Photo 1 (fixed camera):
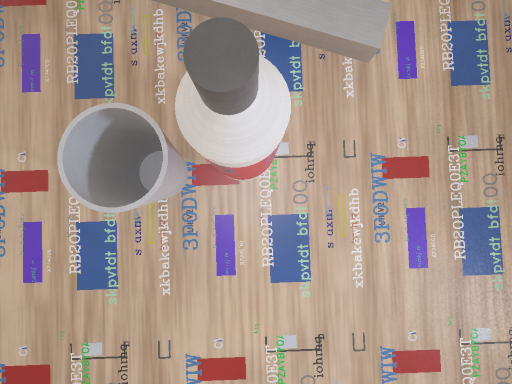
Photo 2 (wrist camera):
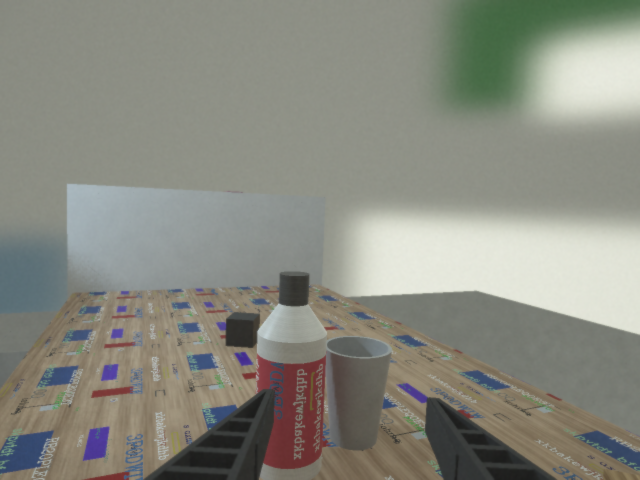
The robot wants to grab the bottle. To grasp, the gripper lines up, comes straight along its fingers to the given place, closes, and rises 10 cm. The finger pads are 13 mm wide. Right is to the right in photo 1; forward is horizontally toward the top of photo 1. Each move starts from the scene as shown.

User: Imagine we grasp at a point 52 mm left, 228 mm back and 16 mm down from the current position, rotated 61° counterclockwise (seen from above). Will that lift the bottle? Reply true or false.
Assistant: false

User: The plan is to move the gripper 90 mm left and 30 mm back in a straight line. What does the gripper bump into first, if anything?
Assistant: Nothing

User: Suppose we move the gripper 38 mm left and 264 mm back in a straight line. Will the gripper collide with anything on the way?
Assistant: Yes.
